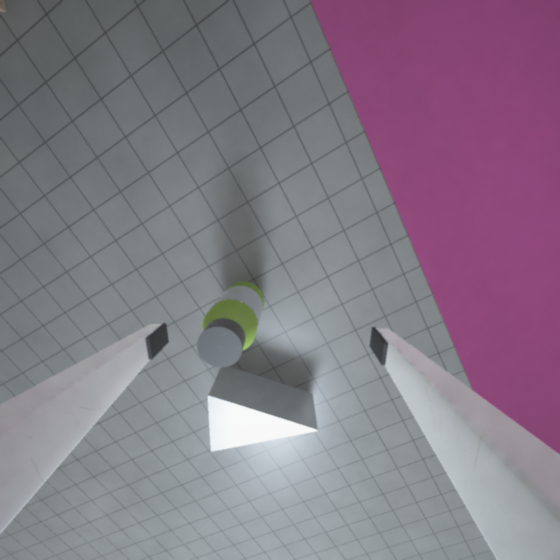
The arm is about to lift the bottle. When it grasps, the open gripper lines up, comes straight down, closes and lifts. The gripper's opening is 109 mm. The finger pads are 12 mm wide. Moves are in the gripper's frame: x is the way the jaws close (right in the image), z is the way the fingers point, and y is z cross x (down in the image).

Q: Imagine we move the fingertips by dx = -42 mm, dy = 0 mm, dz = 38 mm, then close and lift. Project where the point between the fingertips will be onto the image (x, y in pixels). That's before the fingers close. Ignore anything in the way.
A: (213, 306)

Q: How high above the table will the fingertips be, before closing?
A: 58 mm

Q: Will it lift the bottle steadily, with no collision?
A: No.

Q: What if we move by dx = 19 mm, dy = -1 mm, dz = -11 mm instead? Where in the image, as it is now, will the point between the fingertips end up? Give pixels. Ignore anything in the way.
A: (303, 344)

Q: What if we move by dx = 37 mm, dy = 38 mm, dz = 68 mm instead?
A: (317, 336)

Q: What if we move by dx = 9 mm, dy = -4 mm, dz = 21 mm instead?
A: (285, 312)

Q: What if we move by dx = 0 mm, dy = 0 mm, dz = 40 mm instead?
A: (272, 306)
